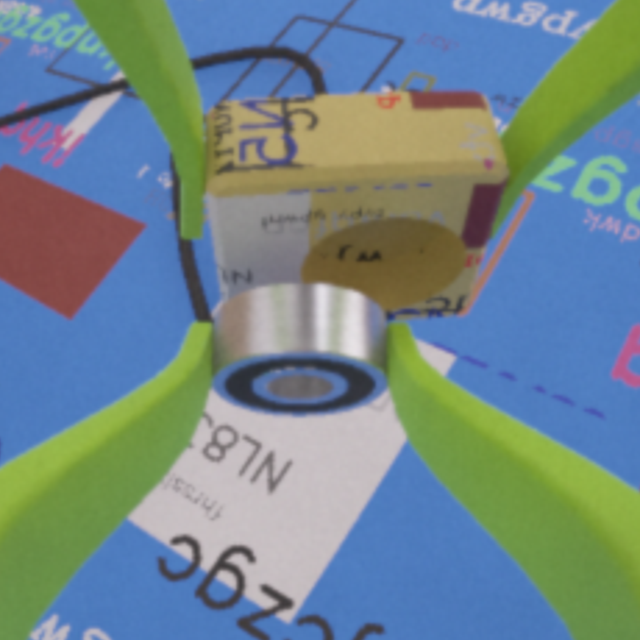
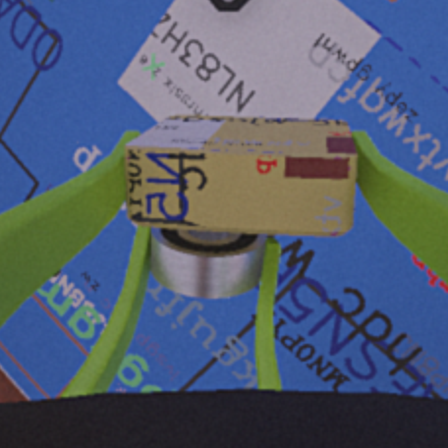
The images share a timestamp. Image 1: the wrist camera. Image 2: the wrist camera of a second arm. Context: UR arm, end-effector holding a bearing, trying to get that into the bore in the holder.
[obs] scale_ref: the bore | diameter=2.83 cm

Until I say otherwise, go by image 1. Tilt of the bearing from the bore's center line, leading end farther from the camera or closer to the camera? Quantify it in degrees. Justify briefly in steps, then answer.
Leading end at [299, 324]
10 mm back along its center line: [299, 381]
If it were straight, that would be at [304, 380]
The difference has a component of 1.7 px farther from the camera
At about 2.82 px/mm, that's 1.7 / 2.82 = 0.6 mm
Its tail end leans asin(0.6 / 10) = 3° that way, so its leading end points closer to the camera
So: Closer, 3 deg

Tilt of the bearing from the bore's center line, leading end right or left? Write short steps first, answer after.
Leading end at [299, 324]
10 mm back along its center line: [299, 381]
If it were straight, that would be at [304, 380]
The difference has a component of 5.0 px left
At about 6.39 px/mm, that's 5.0 / 6.39 = 0.8 mm
Its tail end leans asin(0.8 / 10) = 5° that way, so its leading end points right
So: Right

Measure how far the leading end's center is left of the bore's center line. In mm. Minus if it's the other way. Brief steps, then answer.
Leading end at [299, 324], bore at [384, 268]
Gap along the axis ≈ 9.2 mm
Pushed straight in, it lands at [295, 277]
Its miss has a component of 88.9 px left
Scale that way ≈ 5.97 px/mm
Offset = 88.9 / 5.97 = 14.9 mm
So: 14.9
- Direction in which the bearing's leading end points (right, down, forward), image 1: [0.00, -0.87, 0.49]
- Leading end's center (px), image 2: [209, 230]
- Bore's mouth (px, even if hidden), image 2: [271, 198]
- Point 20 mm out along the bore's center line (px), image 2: [269, 277]
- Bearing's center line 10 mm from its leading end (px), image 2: [206, 267]
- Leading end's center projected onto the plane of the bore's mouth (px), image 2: [208, 194]
